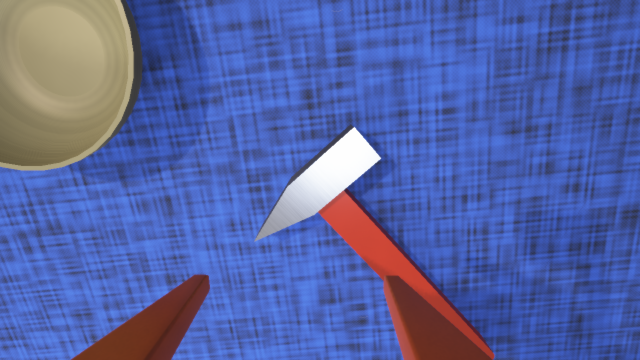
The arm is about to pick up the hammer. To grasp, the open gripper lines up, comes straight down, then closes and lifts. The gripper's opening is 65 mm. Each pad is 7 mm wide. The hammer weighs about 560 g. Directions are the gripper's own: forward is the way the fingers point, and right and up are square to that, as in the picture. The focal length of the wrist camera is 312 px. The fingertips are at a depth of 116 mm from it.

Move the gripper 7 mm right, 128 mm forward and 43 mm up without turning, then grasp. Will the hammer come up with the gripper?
No

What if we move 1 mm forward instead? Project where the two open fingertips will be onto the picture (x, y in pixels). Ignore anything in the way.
(211, 280) and (384, 281)

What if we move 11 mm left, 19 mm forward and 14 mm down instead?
(202, 284) and (348, 285)
